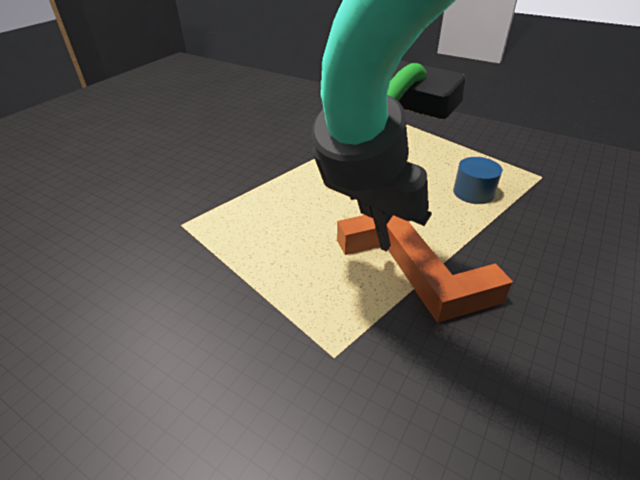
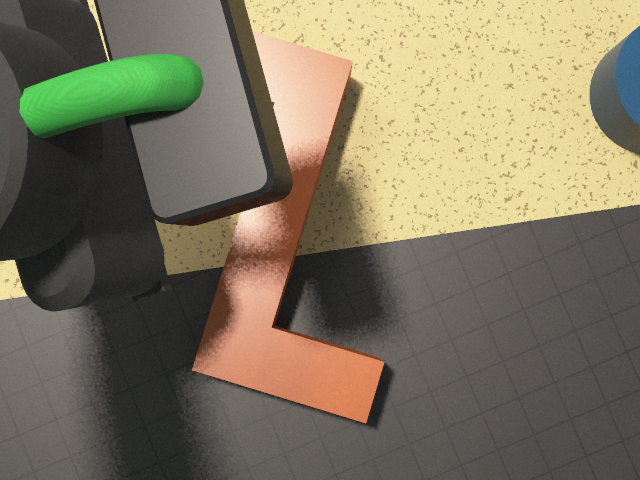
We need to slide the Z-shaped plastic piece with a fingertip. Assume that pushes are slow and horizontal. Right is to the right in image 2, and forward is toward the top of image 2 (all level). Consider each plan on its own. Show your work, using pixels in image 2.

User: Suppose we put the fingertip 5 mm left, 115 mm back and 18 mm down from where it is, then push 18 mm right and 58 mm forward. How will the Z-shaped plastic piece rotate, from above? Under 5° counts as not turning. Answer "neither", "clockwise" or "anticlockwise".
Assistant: Center of mass: [274, 217]
Path: [219, 413] to [259, 285]
Looking along the push, its line passes 2 mm right of the center of mass.
That leaves almost no lever to turn it.
Answer: neither

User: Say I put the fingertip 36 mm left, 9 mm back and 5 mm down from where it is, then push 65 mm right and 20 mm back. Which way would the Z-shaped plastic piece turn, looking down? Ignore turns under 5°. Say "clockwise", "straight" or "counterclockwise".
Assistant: Center of mass: [274, 217]
Path: [149, 177] to [296, 222]
The line of the push goes through the center of mass.
That leaves almost no lever to turn it.
Answer: straight

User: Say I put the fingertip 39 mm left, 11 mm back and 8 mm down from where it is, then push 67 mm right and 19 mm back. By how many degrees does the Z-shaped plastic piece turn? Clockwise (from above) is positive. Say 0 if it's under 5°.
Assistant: Center of mass: [274, 217]
Path: [144, 181] to [293, 222]
The line of the push goes through the center of mass.
That leaves almost no lever to turn it.
Answer: 0
